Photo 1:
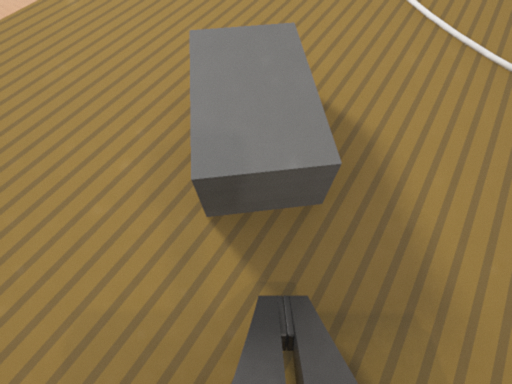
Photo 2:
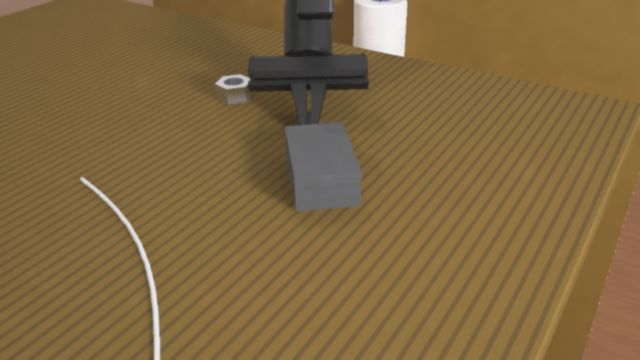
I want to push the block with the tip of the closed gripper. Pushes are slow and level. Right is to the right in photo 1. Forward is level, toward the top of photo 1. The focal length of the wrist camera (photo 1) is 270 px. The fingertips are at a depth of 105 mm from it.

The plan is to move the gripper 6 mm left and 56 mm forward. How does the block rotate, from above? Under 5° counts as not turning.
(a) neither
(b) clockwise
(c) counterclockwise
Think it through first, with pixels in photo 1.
The push goes from [282, 302] to [265, 179].
In photo 1, it goes mostly up.
The center of mass is at [253, 113]. Projected to the push's height, it's at [253, 124].
The push's line passes through the center of mass.
Pushing up, through the center of mass, slides it with almost no turn.
Answer: a

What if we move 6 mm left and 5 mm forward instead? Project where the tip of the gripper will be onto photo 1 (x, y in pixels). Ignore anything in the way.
[267, 289]
